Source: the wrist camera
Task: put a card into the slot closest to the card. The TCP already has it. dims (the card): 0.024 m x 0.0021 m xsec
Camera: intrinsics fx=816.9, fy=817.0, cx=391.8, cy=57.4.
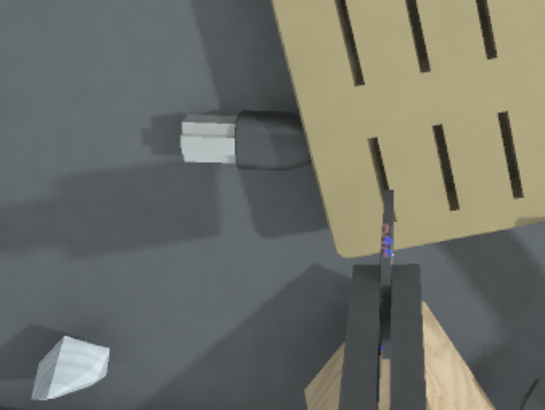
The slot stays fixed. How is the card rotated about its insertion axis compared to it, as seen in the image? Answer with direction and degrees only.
clockwise 12 degrees
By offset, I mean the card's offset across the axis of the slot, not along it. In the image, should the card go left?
Yes
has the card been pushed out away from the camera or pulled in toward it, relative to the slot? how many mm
pushed out away from the camera, 5 mm
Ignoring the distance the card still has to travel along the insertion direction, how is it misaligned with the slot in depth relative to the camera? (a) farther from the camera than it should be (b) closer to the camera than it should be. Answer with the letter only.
a
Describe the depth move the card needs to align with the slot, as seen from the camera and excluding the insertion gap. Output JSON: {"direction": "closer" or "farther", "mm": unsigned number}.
{"direction": "closer", "mm": 5}
